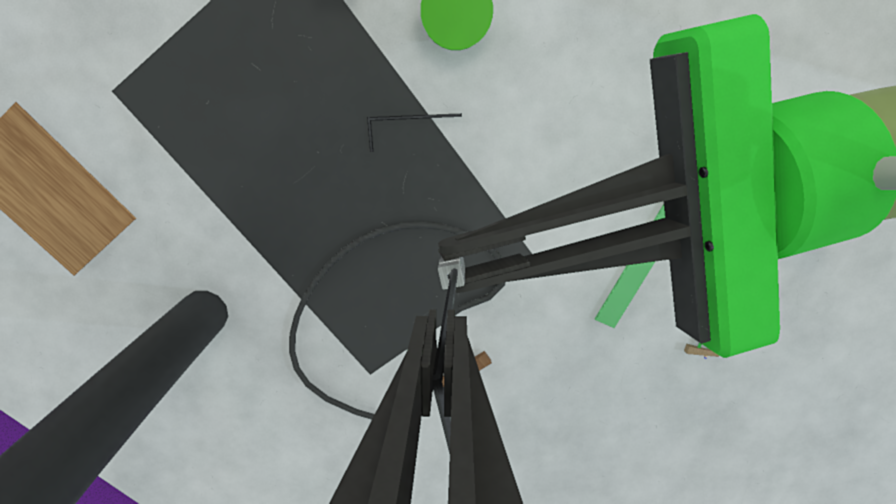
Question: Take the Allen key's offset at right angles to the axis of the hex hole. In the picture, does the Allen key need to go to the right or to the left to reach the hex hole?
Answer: It needs to go to the left.
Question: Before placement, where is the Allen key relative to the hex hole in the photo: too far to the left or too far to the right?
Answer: It's too far to the right.
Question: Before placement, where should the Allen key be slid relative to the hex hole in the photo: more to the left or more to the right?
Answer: It should be slid more to the left.
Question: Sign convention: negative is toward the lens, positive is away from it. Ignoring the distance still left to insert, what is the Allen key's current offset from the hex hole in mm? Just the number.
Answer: -2.7
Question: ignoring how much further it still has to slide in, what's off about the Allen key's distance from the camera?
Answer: it's too close
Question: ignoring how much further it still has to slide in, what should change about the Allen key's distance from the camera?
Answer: make it farther
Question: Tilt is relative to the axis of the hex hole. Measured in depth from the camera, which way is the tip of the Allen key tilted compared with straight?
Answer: Toward the camera
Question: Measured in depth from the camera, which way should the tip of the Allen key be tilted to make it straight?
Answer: Away from the camera
